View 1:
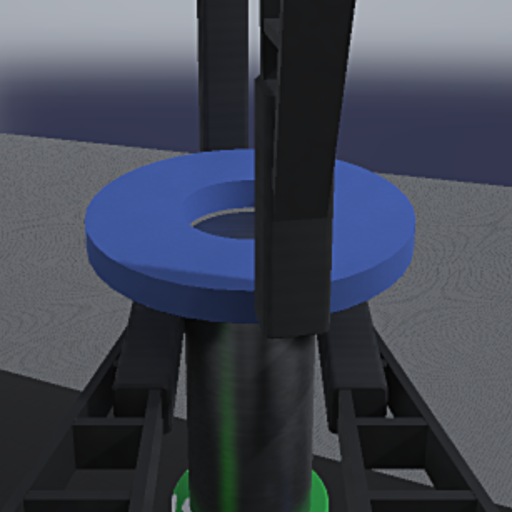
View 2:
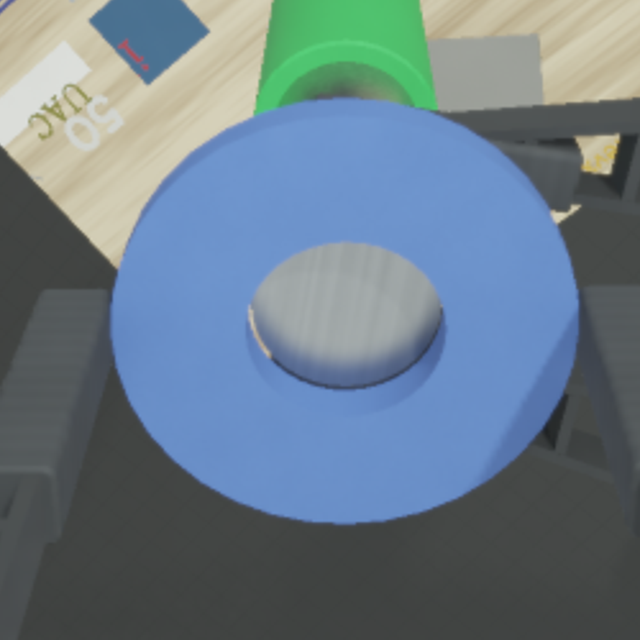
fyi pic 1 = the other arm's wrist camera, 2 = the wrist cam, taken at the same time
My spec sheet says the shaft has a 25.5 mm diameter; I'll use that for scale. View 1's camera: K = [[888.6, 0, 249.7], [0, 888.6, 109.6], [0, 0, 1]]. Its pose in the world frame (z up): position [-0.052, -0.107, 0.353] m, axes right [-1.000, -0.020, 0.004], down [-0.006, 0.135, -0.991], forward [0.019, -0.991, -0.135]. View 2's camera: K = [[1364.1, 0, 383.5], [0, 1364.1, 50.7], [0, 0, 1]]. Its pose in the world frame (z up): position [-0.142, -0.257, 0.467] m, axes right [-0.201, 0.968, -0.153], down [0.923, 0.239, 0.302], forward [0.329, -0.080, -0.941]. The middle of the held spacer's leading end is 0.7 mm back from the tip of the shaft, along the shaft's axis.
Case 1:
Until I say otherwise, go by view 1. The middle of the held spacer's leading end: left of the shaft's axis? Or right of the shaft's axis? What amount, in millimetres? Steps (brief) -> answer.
Leading end at [250, 236], shaft at [250, 240]
Gap along the axis ≈ 0.7 mm
Pushed straight on, it lands at [250, 240]
Its miss has a component of 0.0 px left
Scale that way ≈ 5.32 px/mm
Offset = 0.0 / 5.32 = 0.0 mm
Final answer: 0.0 mm
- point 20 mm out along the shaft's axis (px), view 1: [250, 140]
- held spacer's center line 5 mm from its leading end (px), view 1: [250, 212]
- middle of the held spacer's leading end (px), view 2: [346, 307]
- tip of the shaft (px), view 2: [346, 304]
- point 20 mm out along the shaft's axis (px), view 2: [346, 390]
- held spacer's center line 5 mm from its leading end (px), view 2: [346, 327]
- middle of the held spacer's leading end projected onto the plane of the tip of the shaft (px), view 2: [346, 304]
